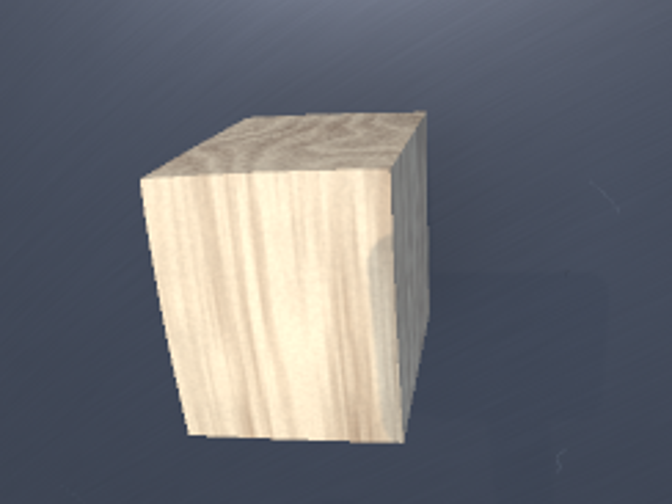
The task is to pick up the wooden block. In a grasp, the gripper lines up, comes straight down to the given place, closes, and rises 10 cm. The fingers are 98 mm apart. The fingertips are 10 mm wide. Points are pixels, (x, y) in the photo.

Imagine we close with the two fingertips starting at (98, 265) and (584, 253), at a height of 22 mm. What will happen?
It's held firmly, and lifts cleanly.
